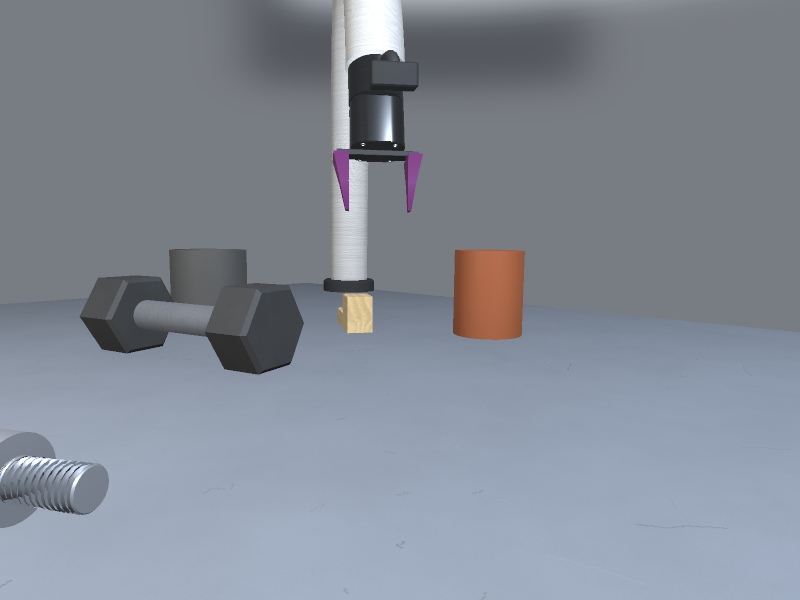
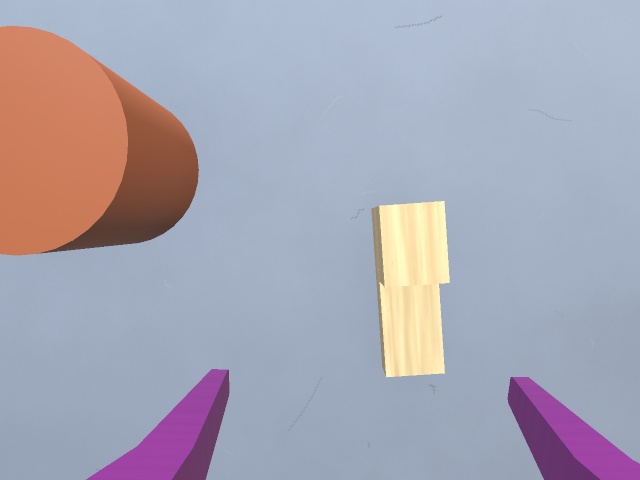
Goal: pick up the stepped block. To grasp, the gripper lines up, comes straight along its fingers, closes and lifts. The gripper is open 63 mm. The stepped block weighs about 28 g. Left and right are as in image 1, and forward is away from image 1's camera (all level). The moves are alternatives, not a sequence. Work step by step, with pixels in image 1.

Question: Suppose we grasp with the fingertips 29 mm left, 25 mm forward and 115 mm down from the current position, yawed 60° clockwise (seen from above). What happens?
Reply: Open fingertips: (338, 311) and (369, 317)
Their height above the table: 8 mm
Way in: clear.
The fingers overlap it by 9 mm from their tips.
They meet a corner or a slope.
That's too steep for friction to hold.
Answer: It slips out as the fingers close.

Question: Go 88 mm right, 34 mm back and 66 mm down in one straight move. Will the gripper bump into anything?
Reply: Path of the gripper's tip: (378, 211) to (463, 275)
Height above the table: 123 mm to 58 mm
After 70 mm, a finger hits the cylinder at (462, 249).
Answer: Yes
